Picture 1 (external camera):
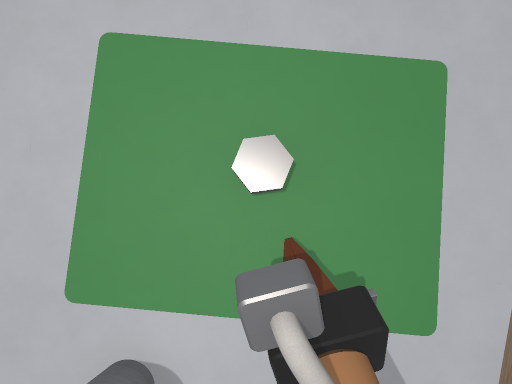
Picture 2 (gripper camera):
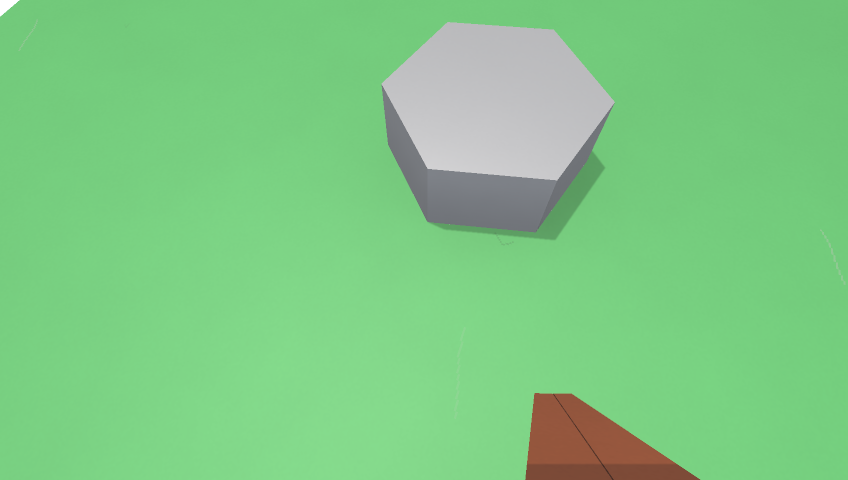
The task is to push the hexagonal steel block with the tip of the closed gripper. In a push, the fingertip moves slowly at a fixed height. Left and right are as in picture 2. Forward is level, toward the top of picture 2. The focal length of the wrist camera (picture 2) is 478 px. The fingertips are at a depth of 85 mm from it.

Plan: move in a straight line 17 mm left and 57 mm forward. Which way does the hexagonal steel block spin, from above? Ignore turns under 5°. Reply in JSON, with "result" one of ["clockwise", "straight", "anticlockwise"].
{"result": "clockwise"}
